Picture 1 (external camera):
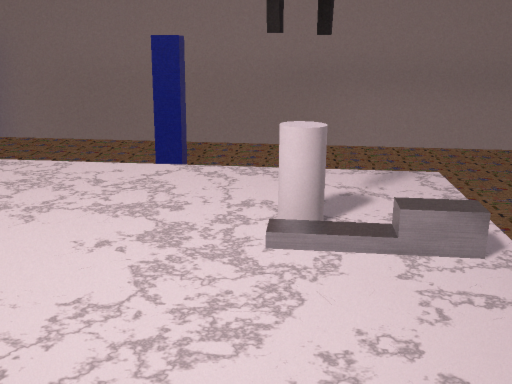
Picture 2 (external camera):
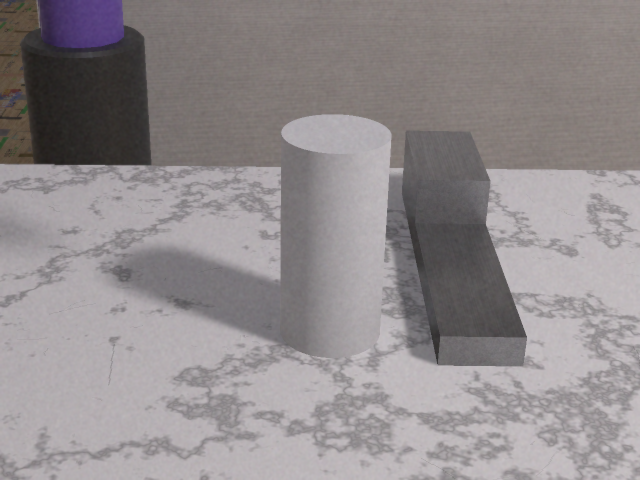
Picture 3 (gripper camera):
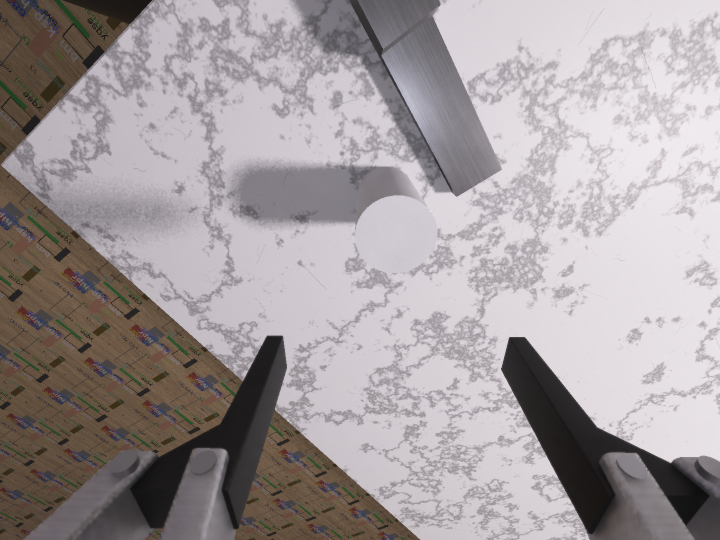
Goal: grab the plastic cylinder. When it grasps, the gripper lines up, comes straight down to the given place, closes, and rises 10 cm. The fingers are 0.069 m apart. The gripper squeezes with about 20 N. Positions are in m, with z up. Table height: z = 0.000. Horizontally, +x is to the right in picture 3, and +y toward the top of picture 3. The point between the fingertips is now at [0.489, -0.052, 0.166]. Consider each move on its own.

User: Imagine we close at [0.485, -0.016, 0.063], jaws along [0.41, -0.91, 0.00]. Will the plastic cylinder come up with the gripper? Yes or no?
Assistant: No

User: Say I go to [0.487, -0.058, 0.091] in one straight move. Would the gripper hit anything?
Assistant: No.

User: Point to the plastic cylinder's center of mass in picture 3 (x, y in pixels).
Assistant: [389, 211]

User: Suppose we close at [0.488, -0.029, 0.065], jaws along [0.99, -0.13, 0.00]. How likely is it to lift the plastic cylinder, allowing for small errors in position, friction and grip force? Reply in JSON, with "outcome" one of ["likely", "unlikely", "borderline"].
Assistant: {"outcome": "borderline"}

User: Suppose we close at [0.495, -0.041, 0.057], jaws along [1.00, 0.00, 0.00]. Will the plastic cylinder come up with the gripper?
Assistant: Yes

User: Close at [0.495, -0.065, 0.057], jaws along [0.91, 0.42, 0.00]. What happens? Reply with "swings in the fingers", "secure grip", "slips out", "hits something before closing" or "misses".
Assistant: slips out

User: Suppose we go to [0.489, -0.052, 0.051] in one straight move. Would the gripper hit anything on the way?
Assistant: No

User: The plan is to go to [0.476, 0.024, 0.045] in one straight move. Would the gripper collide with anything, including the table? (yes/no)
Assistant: no

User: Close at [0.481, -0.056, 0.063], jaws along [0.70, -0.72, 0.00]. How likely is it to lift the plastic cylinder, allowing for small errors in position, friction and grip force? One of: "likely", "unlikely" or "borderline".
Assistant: unlikely

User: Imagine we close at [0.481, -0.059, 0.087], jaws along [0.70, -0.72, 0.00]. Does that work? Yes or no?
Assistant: No

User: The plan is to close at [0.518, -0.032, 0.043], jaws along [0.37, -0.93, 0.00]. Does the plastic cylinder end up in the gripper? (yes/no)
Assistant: no

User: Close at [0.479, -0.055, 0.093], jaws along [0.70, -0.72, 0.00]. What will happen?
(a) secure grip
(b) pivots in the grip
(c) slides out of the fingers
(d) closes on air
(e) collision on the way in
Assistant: d

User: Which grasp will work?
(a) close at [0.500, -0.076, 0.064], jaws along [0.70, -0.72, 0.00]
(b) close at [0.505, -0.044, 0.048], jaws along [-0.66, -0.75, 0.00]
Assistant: (b)
